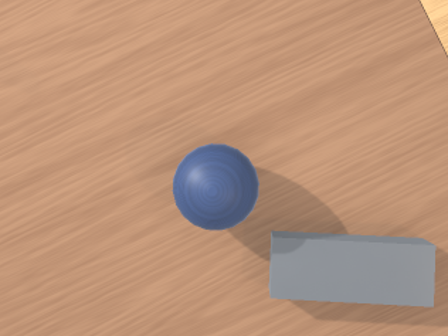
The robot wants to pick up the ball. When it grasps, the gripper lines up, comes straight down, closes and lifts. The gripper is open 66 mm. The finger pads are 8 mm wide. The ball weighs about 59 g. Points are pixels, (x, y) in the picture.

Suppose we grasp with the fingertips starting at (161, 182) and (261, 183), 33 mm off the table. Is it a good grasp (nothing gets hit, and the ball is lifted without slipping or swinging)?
Yes.
